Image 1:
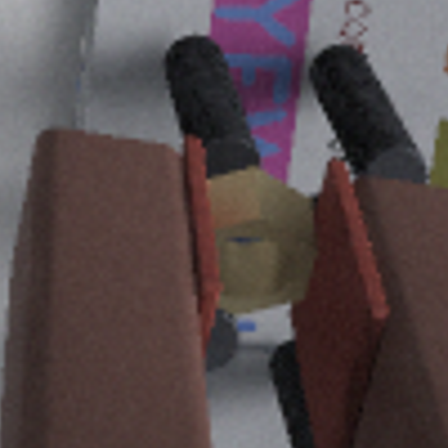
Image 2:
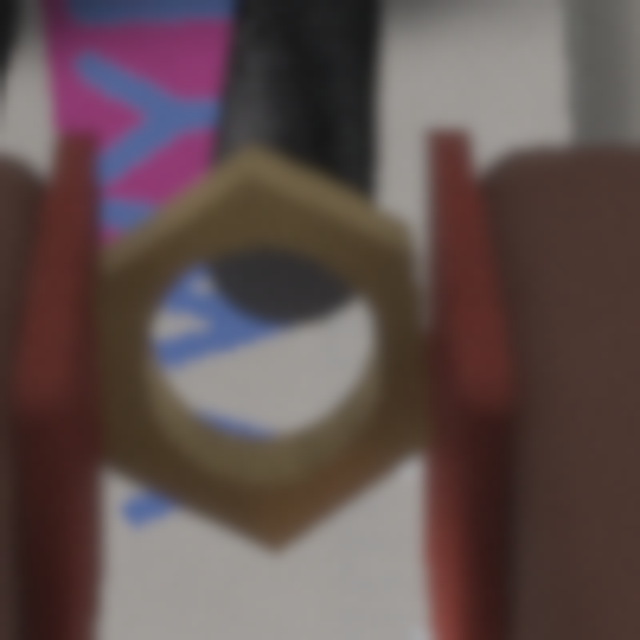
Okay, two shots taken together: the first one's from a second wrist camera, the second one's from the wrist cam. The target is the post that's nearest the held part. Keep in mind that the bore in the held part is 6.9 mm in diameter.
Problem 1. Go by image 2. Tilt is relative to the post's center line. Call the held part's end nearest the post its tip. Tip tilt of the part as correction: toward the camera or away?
As correction, the tip should be tilted 18.8° toward the camera.

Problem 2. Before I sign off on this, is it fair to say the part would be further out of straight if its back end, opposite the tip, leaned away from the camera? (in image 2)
No

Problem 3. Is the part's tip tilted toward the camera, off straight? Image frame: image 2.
No.
